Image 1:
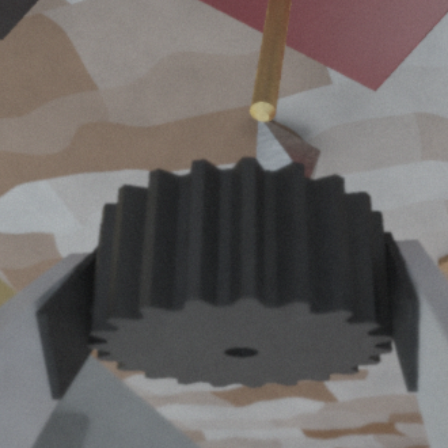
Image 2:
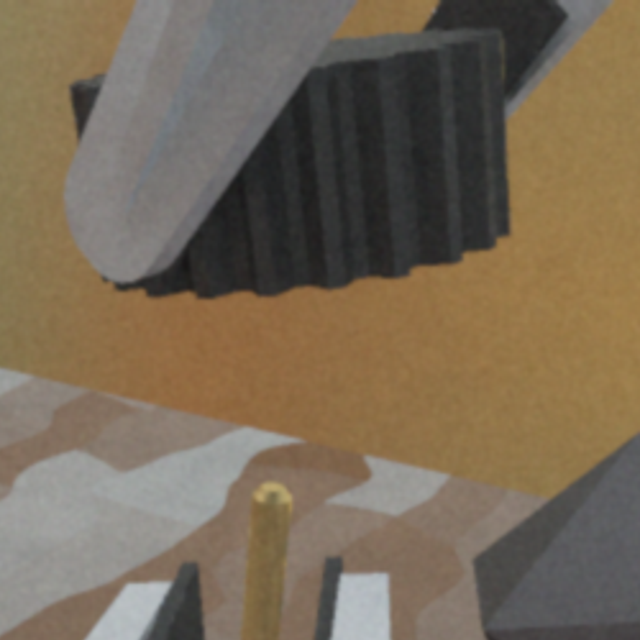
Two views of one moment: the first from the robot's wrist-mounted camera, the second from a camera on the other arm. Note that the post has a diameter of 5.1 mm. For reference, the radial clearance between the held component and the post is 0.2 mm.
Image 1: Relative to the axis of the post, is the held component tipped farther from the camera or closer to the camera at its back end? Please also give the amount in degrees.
Farther, 9°

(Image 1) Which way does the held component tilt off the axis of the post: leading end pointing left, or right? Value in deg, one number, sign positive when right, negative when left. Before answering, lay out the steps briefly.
Leading end at [242, 234]
20 mm back along its center line: [241, 350]
If it were straight, that would be at [225, 341]
The difference has a component of 17.0 px right
At about 6.59 px/mm, that's 17.0 / 6.59 = 2.6 mm
Its back end leans asin(2.6 / 20) = 7° that way, so its leading end points left
Answer: -7

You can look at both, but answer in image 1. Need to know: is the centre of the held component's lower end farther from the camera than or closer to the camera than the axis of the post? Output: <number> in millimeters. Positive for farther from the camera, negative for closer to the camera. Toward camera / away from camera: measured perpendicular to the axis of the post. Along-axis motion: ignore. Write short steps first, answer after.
Image 1: leading end at [242, 234], post at [262, 116]
Image 2: leading end at [304, 249], post at [272, 486]
Let g be the gap along the axis, d the offset away from image 1's camera, and s the offset to the right in image 1
s ≈ -0.3 mm
In image 1 it looks 19.3 mm out along the axis: 0.69 g + 0.72 d = 19.3
In image 2 it looks 26.9 mm out along the axis: 0.93 g + 0.29 d - 0.25 s = 26.9
Solving: g = 29.2 mm, d = -1.2 mm
Answer: -1.2

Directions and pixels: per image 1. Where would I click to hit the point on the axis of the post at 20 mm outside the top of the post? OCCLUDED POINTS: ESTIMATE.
[250, 196]

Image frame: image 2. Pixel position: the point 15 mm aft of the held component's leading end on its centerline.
[289, 109]

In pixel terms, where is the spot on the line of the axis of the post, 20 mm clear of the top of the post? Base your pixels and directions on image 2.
[286, 328]

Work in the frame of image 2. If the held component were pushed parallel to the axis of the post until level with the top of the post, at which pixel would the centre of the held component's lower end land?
[283, 490]

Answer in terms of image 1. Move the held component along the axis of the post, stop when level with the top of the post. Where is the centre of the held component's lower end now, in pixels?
[261, 110]

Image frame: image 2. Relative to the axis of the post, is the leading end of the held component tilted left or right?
Right

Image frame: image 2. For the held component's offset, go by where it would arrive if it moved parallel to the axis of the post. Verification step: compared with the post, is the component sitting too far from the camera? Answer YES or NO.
NO

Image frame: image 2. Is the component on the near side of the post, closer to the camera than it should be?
Yes

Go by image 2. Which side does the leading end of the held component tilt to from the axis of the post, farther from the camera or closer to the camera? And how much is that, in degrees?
Closer, 2°
